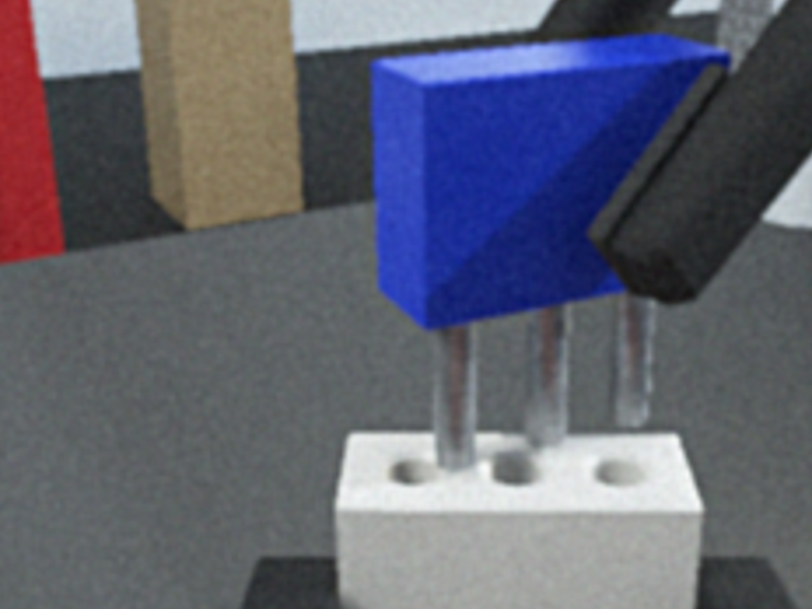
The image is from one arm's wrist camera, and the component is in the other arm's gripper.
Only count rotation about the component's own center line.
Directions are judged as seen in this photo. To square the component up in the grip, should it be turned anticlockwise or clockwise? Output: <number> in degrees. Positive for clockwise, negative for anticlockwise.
-14.1

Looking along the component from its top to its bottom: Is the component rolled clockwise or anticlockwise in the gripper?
Clockwise

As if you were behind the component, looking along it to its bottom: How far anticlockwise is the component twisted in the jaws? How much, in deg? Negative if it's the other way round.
-14.1
